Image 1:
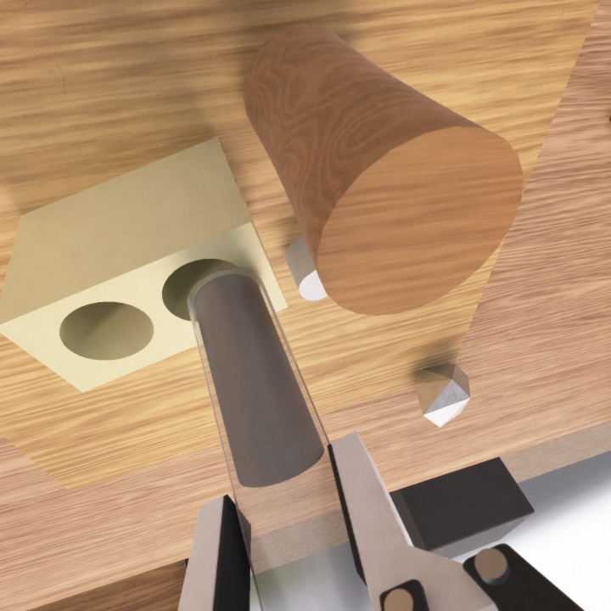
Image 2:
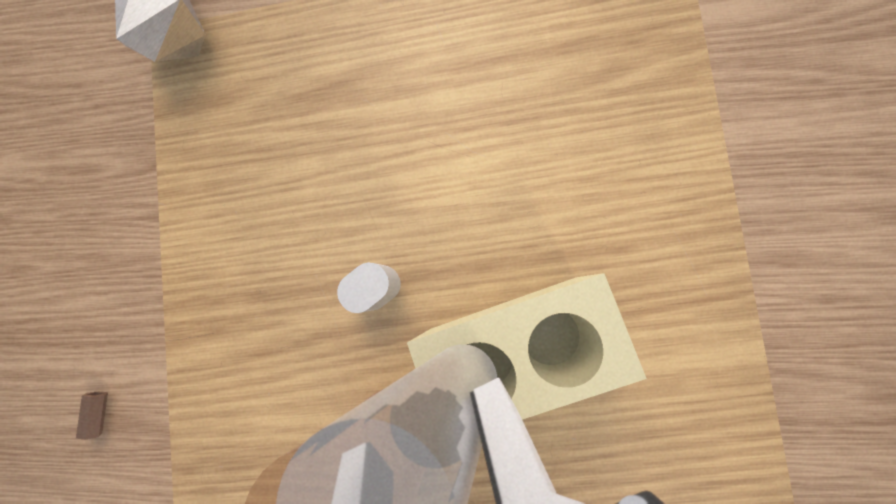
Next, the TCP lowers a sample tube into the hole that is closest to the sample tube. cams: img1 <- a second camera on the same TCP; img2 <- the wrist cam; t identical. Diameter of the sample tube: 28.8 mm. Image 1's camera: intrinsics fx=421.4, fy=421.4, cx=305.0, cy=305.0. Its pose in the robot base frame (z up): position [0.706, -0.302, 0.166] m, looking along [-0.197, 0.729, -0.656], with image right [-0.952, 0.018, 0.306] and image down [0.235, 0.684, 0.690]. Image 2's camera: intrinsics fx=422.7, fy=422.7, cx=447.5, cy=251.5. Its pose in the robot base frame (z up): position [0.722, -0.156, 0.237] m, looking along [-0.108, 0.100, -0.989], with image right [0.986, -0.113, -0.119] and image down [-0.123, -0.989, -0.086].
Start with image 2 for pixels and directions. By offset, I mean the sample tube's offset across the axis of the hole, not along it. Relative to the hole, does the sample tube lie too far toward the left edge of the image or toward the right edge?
It lies too far toward the left edge.
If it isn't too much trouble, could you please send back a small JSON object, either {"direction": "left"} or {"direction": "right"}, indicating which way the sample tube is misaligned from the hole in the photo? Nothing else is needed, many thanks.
{"direction": "left"}
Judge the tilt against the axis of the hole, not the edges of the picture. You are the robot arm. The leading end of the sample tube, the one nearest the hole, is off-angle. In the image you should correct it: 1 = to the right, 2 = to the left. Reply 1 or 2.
2
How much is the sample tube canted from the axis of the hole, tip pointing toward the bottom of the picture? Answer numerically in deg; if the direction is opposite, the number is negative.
1.8
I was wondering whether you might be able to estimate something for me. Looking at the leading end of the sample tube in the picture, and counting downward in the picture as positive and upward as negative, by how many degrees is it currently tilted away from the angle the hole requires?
+1.8°
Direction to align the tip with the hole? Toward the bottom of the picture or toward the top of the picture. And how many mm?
0.6 mm down
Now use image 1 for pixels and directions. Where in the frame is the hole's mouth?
[206, 292]
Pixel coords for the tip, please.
[226, 295]
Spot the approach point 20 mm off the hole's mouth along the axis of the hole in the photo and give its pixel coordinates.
[215, 332]
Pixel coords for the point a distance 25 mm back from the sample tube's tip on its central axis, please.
[243, 347]
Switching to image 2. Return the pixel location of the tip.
[463, 378]
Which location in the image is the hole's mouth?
[479, 378]
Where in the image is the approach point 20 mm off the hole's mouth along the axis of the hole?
[477, 389]
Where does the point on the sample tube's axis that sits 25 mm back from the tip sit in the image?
[455, 390]
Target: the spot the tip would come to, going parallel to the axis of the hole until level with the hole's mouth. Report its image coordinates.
[464, 377]
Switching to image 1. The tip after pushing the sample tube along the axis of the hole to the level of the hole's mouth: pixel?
[225, 290]
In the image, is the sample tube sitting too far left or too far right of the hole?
Right
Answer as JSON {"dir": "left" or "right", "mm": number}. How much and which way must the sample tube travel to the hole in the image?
{"dir": "left", "mm": 6.7}
